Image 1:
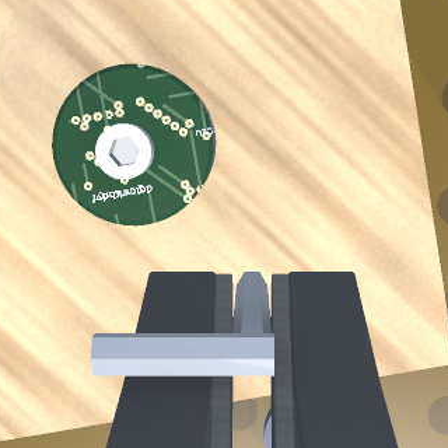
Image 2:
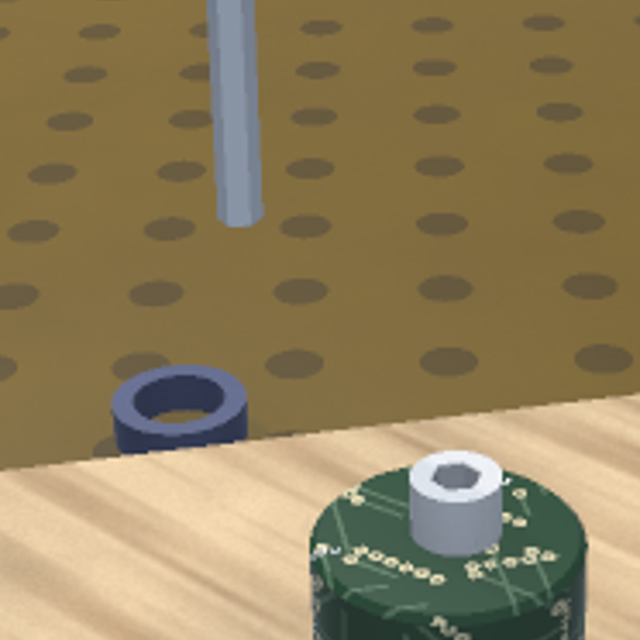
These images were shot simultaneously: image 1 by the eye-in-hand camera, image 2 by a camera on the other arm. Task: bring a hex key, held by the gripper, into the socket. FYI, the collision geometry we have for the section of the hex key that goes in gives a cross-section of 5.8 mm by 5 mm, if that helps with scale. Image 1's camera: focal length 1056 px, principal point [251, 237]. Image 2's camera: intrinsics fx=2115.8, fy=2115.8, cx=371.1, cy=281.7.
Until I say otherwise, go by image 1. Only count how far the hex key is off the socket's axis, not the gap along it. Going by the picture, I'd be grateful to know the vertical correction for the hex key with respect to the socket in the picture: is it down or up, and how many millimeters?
Up, 24.2 mm

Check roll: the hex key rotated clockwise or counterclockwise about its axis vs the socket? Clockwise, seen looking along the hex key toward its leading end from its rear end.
Clockwise

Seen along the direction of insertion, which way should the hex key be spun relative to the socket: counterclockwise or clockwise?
It should be spun counterclockwise.
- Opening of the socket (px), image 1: [123, 151]
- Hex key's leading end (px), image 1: [252, 284]
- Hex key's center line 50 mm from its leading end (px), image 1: [252, 339]
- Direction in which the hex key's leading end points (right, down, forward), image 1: [0.00, -0.11, 0.99]
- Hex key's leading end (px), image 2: [240, 220]
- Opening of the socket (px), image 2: [456, 475]
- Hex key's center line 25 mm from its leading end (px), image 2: [231, 36]
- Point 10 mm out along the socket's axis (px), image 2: [455, 406]
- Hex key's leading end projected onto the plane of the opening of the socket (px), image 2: [250, 382]
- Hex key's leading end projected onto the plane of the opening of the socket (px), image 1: [250, 267]

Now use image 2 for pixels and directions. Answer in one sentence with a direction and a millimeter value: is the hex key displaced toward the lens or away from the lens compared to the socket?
It is displaced 24.5 mm away from the lens.

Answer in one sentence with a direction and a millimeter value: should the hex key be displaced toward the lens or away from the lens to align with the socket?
It should be displaced 24.5 mm toward the lens.
